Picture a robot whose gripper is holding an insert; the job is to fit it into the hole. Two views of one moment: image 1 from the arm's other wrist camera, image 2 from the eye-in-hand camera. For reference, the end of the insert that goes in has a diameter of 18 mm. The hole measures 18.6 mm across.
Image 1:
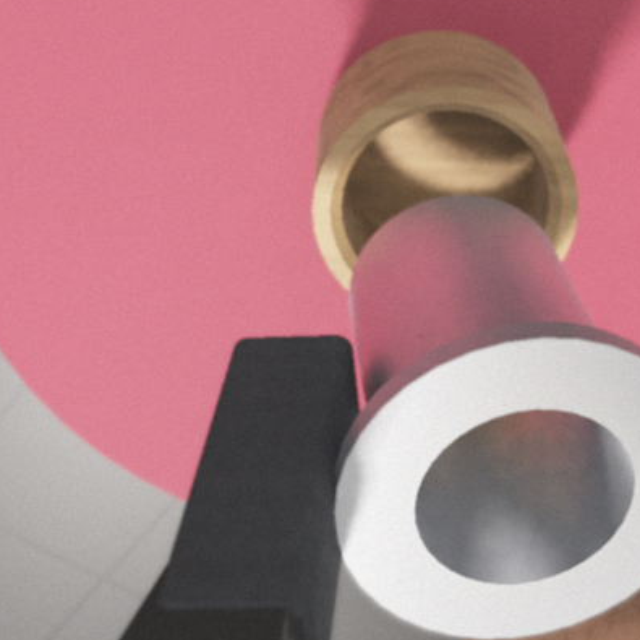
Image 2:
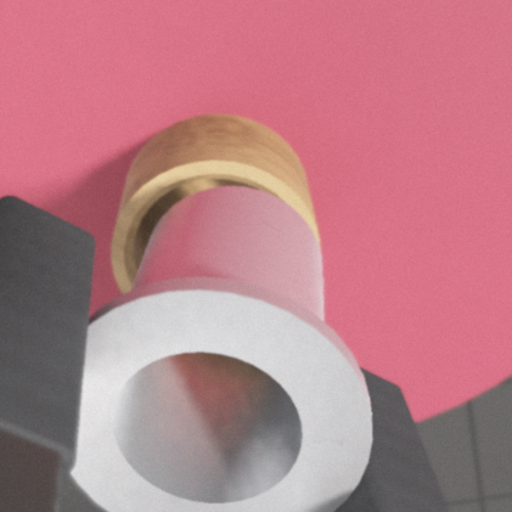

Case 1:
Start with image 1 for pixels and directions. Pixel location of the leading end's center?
x=455, y=293
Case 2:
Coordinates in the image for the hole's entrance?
x=446, y=213
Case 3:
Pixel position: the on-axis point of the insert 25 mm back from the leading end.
x=519, y=482
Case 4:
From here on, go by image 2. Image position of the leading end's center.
x=232, y=268
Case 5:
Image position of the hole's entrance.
x=214, y=258
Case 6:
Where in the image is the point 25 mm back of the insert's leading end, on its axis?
x=208, y=416
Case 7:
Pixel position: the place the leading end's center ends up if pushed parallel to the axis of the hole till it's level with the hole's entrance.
x=231, y=234
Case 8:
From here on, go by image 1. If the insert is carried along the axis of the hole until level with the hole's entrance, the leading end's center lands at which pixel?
x=448, y=249
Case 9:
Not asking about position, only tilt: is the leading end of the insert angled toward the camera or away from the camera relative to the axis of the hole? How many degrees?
0°
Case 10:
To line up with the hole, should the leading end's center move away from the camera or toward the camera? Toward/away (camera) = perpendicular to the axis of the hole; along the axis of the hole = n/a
toward
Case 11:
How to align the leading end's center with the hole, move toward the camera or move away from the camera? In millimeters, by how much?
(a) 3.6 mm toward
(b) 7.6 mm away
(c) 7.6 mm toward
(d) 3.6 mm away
a
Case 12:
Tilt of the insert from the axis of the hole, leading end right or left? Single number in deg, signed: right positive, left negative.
-5
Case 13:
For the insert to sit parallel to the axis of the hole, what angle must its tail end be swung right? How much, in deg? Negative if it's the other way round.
-5
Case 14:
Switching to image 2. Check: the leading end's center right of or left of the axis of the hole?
right
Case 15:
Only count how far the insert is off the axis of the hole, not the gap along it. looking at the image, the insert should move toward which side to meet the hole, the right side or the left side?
the left side
